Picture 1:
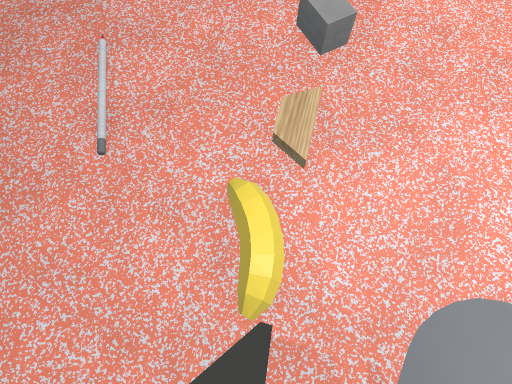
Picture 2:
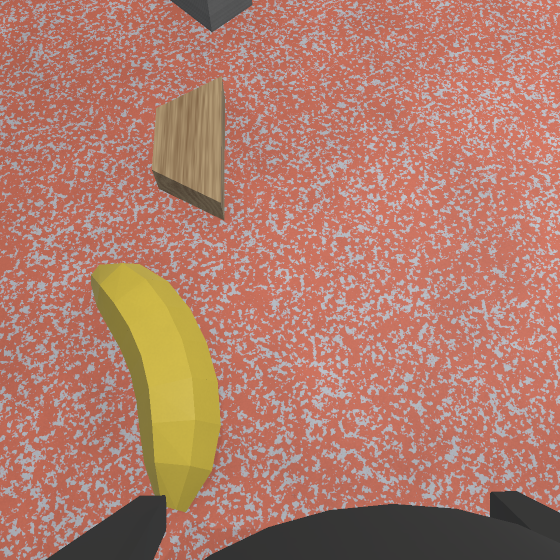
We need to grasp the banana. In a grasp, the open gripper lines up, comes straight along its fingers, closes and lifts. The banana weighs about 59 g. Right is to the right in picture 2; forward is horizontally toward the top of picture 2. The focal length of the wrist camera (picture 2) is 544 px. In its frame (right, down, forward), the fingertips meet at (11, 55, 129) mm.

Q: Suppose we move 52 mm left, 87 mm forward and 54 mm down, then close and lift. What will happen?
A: The fingers miss it, and close on air.
